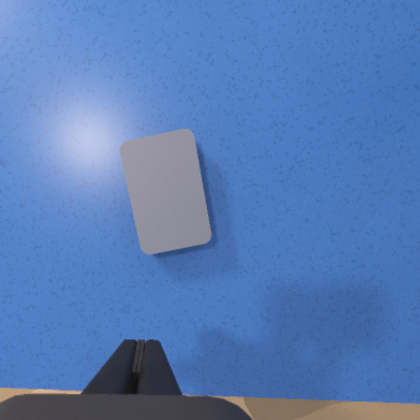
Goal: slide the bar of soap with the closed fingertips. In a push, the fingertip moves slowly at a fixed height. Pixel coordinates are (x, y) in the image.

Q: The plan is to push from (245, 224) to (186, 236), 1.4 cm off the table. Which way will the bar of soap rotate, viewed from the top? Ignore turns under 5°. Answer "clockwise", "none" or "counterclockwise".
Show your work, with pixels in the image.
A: In the image, it goes mostly left.
The center of mass is at (166, 194).
The push's line passes below the center of mass.
Pushing left, below the center of mass, turns it clockwise.
Answer: clockwise
